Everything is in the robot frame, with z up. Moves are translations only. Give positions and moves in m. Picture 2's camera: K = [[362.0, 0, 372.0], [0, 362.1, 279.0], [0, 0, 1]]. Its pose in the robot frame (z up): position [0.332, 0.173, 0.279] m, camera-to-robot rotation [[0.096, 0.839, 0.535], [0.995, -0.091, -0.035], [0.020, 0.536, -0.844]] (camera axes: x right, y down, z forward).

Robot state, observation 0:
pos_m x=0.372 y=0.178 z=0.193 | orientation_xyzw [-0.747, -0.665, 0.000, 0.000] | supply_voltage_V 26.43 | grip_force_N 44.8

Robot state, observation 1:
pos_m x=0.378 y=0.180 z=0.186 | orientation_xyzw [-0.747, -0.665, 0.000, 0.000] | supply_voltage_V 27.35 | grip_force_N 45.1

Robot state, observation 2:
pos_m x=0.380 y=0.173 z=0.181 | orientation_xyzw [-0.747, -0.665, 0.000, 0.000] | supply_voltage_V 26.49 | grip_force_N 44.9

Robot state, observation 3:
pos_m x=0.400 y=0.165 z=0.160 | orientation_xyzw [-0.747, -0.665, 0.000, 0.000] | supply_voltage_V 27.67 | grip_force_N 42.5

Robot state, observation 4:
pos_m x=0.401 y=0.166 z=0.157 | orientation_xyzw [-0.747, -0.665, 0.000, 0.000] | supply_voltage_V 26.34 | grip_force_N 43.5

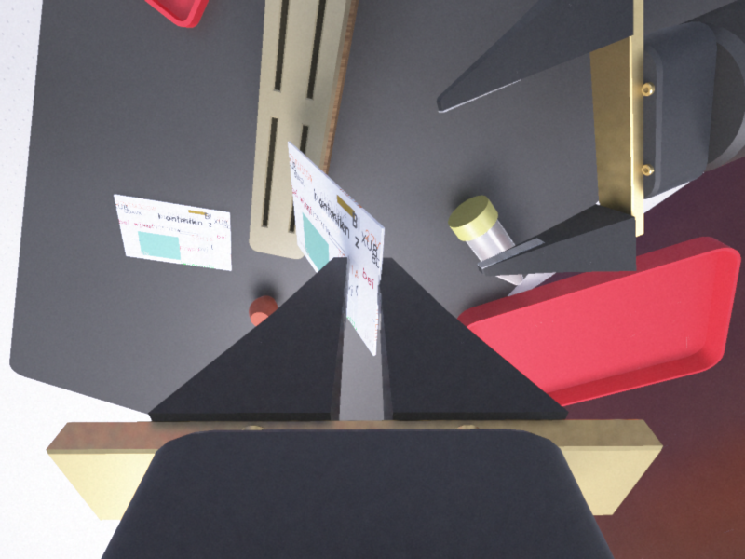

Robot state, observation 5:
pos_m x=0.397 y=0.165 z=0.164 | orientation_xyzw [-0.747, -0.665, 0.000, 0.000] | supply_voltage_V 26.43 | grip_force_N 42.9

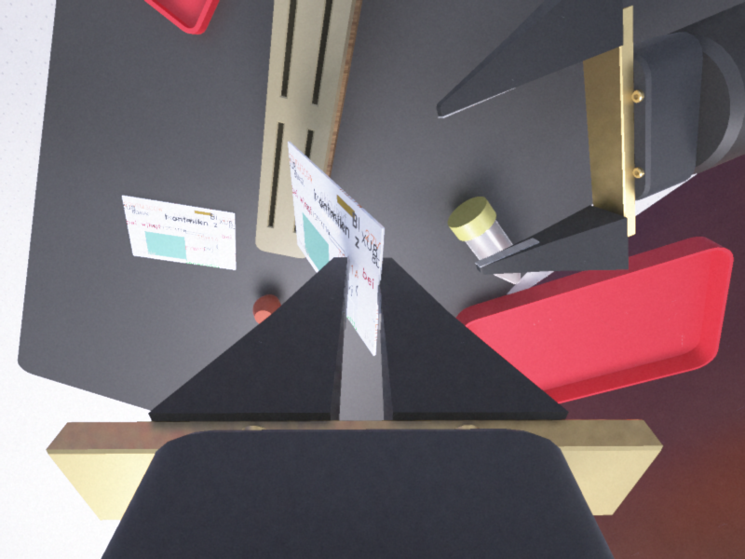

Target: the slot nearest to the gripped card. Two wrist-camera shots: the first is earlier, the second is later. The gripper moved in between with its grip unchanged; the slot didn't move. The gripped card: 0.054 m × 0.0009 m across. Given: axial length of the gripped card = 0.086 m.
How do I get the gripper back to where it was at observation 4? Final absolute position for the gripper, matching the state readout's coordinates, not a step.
x=0.401 y=0.166 z=0.157
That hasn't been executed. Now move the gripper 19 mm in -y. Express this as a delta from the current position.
x=0.000 y=-0.019 z=0.000
